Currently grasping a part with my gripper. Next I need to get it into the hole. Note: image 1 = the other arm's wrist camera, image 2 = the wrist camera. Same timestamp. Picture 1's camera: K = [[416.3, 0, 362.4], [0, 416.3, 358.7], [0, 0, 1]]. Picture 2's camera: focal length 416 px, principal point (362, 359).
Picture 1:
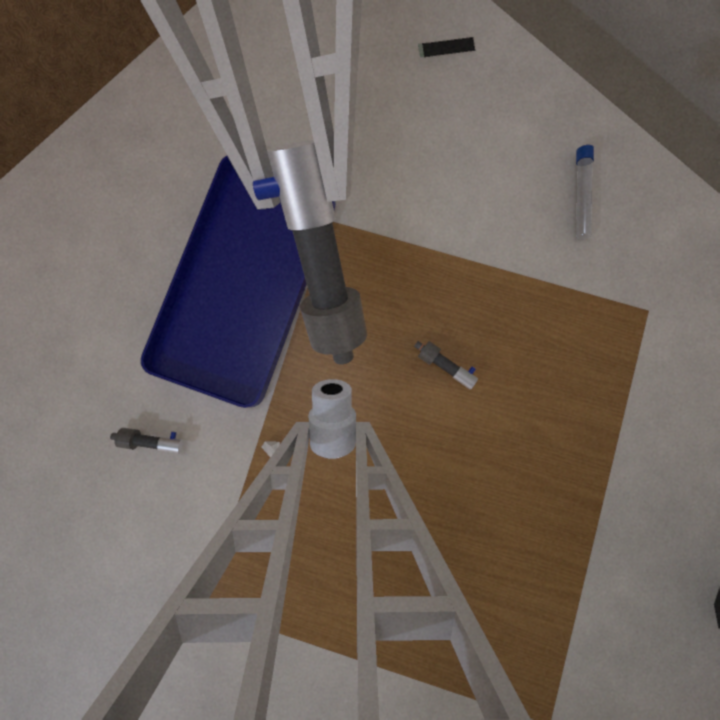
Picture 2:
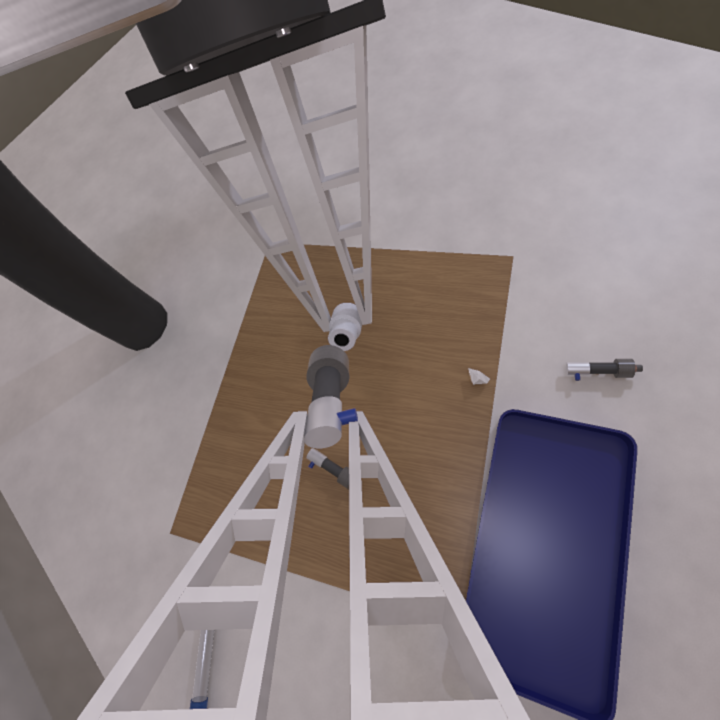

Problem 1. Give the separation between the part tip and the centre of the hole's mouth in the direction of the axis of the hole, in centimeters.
1.12 cm
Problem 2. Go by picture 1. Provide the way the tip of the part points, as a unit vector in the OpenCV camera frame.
[0.17, 0.80, 0.57]
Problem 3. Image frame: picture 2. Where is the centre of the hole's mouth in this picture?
(341, 340)
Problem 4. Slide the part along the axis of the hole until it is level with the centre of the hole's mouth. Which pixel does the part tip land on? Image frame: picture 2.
(333, 342)
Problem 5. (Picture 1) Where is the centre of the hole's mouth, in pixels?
(331, 388)
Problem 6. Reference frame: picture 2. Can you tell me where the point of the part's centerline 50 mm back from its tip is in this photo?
(324, 416)
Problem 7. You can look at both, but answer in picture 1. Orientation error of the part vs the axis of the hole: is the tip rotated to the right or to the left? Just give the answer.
Right
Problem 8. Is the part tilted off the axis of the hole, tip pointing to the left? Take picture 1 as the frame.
No
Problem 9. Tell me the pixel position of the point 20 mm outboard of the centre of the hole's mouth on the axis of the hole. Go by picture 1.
(330, 333)
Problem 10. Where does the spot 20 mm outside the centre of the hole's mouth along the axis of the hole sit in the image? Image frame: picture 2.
(334, 364)
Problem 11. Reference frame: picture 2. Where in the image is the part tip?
(329, 355)
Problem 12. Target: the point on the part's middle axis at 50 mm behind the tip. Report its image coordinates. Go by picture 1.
(305, 198)
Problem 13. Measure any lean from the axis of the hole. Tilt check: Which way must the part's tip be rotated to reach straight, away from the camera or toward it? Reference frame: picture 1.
The tip must be rotated 7° toward the camera.
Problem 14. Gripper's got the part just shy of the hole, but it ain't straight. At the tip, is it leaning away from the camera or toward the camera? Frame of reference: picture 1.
Away
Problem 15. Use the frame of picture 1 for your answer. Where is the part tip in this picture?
(343, 358)
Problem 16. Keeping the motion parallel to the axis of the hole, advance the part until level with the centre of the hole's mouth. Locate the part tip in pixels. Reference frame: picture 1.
(344, 388)
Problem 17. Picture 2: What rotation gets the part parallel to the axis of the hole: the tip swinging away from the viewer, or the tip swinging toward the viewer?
Toward
